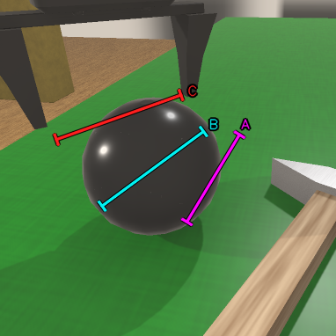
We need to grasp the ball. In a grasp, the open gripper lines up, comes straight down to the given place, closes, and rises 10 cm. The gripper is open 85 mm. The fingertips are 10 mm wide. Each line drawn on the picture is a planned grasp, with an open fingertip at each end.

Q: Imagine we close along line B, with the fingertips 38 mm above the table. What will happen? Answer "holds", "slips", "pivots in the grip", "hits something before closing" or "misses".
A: holds
